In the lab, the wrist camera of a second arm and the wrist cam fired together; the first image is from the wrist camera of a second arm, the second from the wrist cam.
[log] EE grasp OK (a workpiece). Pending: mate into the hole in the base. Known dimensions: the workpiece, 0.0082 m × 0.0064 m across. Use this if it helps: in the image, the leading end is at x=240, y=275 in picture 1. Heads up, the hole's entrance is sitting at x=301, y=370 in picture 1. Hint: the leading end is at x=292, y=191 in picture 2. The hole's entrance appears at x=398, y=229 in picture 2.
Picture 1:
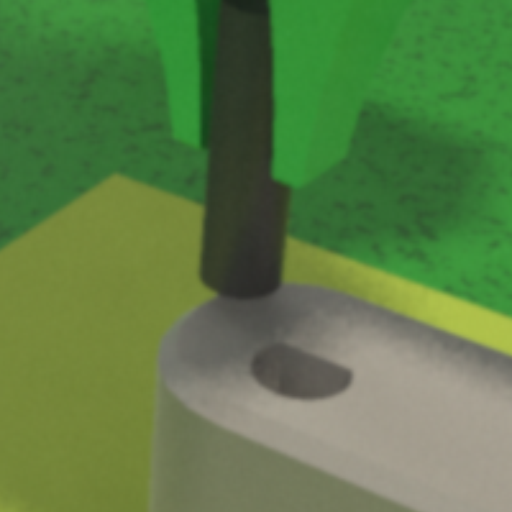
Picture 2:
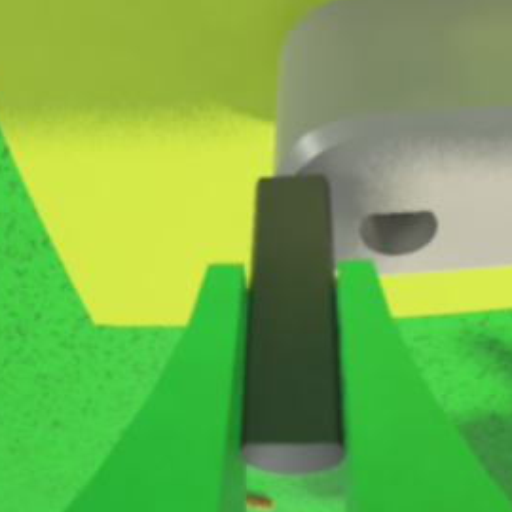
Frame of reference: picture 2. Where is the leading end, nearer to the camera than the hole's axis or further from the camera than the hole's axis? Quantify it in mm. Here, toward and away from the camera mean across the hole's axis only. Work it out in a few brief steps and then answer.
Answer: Picture 2: leading end at x=292, y=191, hole at x=398, y=229
Picture 1: leading end at x=240, y=275, hole at x=301, y=370
Let g be the gap along the axis, d the offset away from picture 2's camera, and s the offset to the right in picture 2
s ≈ -11.6 mm
In picture 2 it looks -5.6 mm out along the axis: 0.73 g + 0.68 d + 0.07 s = -5.6
In picture 1 it looks 8.4 mm out along the axis: 0.83 g - 0.51 d - 0.24 s = 8.4
Solving: g = 1.5 mm, d = -8.6 mm
Answer: 8.6 mm nearer
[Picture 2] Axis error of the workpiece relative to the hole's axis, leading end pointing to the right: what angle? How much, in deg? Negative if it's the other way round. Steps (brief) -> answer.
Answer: Leading end at x=292, y=191
20 mm back along its center line: x=292, y=352
If it were straight, that would be at x=288, y=350
The difference has a component of 4.2 px to the right
At about 11.69 px/mm, that's 4.2 / 11.69 = 0.4 mm
Its back end leans asin(0.4 / 20) = 1° that way, so its leading end points to the left
Answer: -1
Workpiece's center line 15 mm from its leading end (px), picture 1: x=253, y=141
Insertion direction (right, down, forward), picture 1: [-0.02, 0.88, 0.47]
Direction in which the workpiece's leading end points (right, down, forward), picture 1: [-0.03, 0.87, 0.49]
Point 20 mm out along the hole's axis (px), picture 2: x=417, y=377
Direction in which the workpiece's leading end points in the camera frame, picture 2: [0.00, -0.64, 0.77]
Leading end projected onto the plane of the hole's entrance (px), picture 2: x=292, y=182
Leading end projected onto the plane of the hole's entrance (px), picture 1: x=239, y=288
